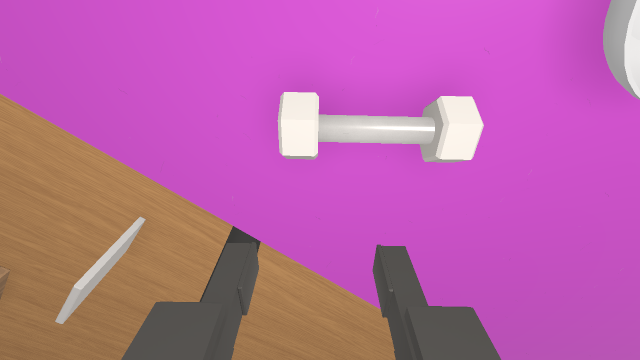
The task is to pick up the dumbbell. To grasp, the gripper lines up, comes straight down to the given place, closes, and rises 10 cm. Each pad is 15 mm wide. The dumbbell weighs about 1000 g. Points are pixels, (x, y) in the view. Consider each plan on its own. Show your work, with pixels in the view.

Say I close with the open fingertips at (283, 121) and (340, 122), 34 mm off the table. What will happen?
Way in: a finger hits the dumbbell at (279, 119).
Answer: A finger hits the dumbbell on the way in.

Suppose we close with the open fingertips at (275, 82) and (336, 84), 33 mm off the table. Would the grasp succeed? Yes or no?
Way in: clear.
Between the pads: nothing. They close 4 mm to the side of it.
Answer: No
